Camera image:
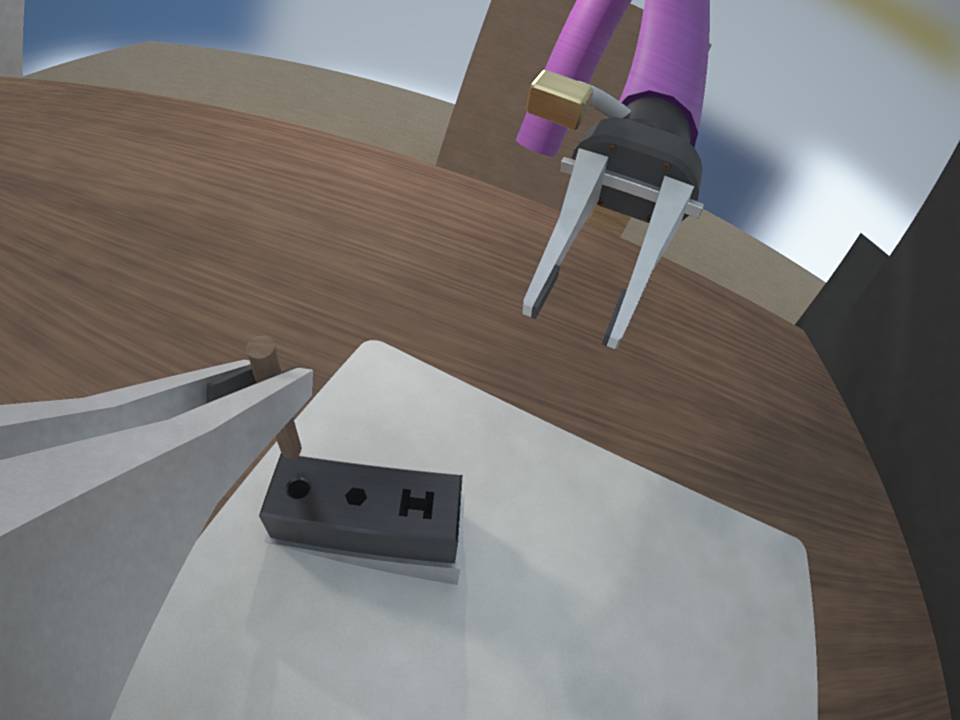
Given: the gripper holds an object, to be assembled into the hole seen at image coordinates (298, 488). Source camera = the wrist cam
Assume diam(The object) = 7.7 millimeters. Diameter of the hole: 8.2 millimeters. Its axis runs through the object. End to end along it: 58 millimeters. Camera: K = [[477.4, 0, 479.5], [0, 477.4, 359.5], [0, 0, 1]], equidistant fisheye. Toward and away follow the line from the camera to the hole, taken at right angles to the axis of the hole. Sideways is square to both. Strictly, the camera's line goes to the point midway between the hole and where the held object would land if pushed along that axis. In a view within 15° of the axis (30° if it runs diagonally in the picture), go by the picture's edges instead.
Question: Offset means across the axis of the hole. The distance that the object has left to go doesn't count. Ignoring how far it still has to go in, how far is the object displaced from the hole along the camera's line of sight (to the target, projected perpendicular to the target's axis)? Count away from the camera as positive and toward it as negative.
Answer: +9 mm

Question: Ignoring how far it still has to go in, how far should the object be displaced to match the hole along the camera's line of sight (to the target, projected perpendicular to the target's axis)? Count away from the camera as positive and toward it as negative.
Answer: -9 mm

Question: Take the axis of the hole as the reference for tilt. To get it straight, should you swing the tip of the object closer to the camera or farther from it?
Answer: closer
